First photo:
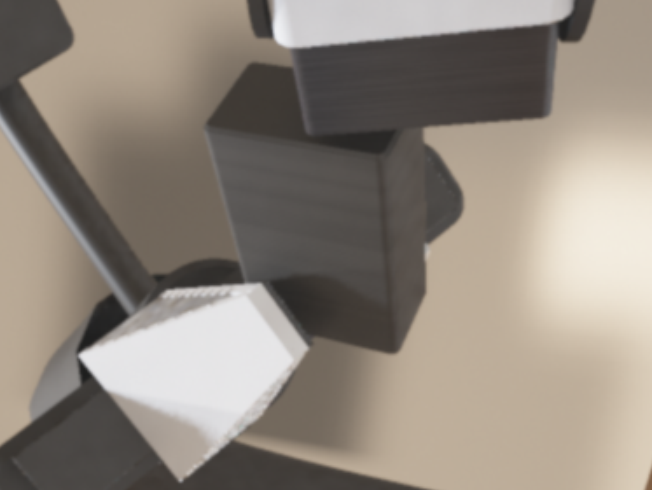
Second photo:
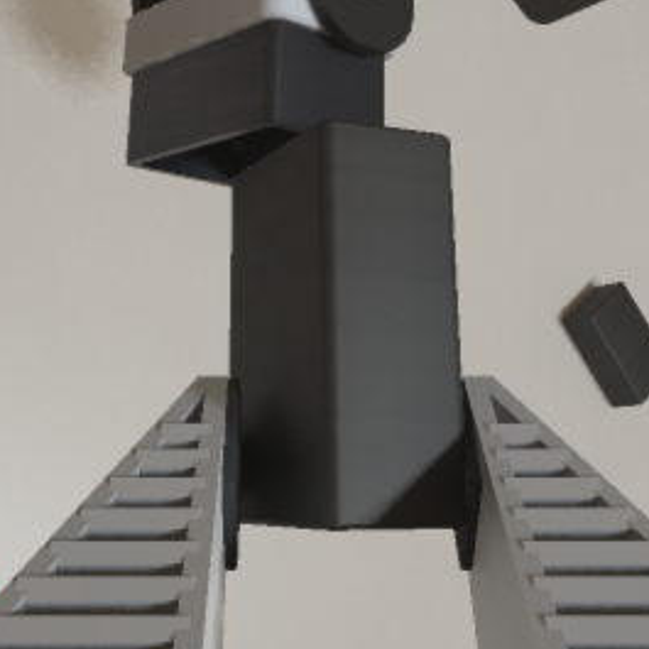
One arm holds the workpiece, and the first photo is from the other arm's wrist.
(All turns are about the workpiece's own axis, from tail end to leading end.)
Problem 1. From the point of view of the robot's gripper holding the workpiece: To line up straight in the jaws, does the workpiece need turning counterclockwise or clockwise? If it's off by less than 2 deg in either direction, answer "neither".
Counterclockwise
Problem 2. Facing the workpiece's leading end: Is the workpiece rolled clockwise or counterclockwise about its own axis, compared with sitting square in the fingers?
Counterclockwise
